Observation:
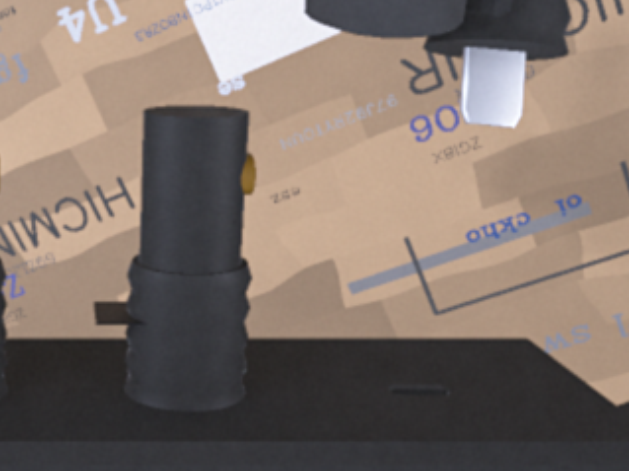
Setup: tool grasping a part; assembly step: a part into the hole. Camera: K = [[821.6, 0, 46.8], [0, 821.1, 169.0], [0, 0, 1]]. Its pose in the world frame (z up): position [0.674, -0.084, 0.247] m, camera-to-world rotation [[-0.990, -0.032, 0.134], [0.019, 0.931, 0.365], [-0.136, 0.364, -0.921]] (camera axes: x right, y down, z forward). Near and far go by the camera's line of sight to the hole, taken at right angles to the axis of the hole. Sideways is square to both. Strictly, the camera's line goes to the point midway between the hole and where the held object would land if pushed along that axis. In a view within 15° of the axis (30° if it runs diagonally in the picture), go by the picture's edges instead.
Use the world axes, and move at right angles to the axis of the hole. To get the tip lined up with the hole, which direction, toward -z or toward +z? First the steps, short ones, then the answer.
Move to the right ≈ -3.1 mm, along [-0.94, -0.05, 0.33]
Move further from the camera ≈ 3.8 mm, along [-0.34, 0.13, -0.93]
z: -3.1 × 0.33 + 3.8 × -0.93 = -4.6 mm
So: -z

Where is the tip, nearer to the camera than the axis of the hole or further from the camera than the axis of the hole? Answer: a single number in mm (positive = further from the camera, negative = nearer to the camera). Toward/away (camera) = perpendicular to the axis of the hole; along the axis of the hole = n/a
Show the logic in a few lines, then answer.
Tip at (489, 125), hole at (420, 390)
Gap along the axis ≈ 28.5 mm
Pushed straight in, it lands at (453, 414)
Its miss has a component of 17.4 px nearer to the camera
Scale that way ≈ 4.54 px/mm
Offset = 17.4 / 4.54 = 3.8 mm
So: -3.8

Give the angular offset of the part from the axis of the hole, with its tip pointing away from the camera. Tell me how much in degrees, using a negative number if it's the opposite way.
-16

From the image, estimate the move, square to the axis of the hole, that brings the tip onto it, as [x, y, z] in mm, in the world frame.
[1.6, 0.7, -4.6]

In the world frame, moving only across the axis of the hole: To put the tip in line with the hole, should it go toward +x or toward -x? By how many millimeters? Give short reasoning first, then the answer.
Move to the right ≈ -3.1 mm, along [-0.94, -0.05, 0.33]
Move further from the camera ≈ 3.8 mm, along [-0.34, 0.13, -0.93]
x: -3.1 × -0.94 + 3.8 × -0.34 = 1.6 mm
So: 1.6 mm +x

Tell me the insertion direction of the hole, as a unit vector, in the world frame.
[0.00, 0.99, 0.14]

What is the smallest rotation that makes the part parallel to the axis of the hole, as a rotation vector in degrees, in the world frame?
[-16, 0, 3]

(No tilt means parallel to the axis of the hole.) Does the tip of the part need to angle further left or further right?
Further left

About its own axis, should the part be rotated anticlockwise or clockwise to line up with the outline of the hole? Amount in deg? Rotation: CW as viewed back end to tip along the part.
2° clockwise

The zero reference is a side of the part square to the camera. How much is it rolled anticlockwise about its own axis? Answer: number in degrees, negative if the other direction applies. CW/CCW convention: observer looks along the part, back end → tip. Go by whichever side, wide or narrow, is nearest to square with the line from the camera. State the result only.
30

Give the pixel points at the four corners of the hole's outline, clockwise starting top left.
(389, 386), (446, 386), (452, 393), (394, 393)

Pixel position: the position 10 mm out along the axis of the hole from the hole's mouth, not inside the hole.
(431, 298)
